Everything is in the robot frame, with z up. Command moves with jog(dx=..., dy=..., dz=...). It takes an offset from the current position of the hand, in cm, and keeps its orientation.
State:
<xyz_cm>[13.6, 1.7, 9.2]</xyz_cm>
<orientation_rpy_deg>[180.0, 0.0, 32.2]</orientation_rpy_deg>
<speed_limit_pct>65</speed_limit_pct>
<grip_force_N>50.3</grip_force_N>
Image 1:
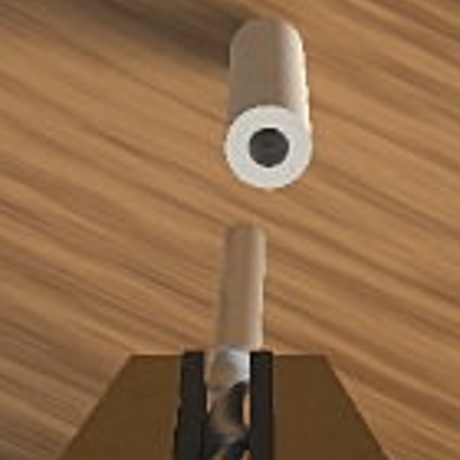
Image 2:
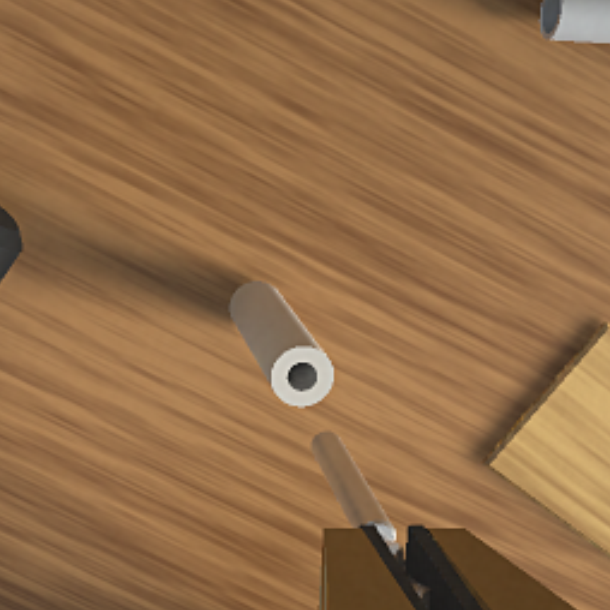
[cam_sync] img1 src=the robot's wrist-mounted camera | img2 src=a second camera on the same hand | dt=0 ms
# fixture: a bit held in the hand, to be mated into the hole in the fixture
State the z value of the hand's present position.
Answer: 9.2
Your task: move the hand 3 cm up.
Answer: jog(dx=0.0, dy=0.0, dz=3.0)
